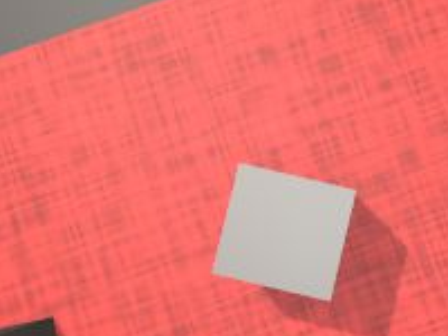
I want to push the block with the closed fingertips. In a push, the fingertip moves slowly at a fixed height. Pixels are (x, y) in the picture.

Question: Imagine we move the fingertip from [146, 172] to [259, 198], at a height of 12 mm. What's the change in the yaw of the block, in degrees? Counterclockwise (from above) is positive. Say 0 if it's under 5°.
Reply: -11
